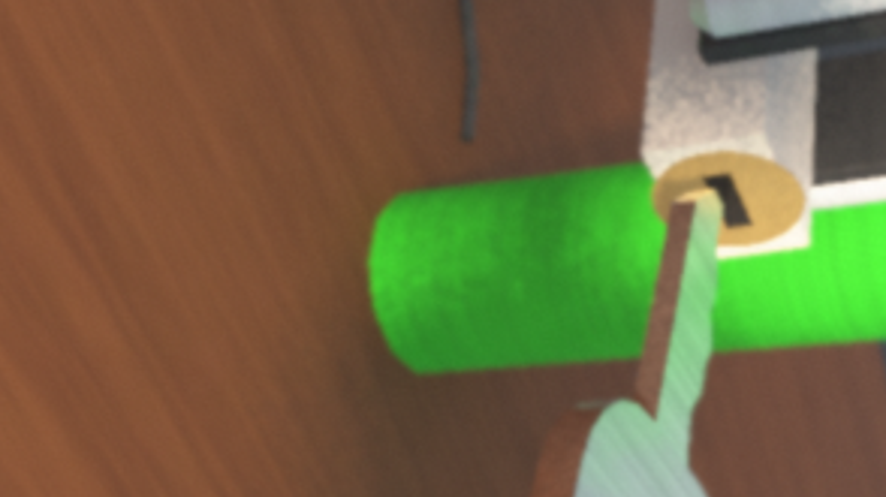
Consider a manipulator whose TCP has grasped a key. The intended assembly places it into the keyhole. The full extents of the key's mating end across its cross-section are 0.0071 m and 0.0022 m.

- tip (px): (705, 199)
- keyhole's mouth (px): (728, 200)
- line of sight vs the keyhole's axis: 53°
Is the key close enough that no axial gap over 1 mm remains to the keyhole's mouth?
no
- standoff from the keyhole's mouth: 5.6 mm
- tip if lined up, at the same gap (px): (724, 255)
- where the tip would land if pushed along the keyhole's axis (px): (709, 143)
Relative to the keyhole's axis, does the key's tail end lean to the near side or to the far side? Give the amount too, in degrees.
1° to the near side
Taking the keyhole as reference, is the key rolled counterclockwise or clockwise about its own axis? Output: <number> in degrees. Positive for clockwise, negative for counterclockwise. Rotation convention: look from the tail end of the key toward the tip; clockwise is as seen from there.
-4
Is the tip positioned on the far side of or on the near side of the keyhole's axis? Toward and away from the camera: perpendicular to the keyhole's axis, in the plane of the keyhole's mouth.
near side
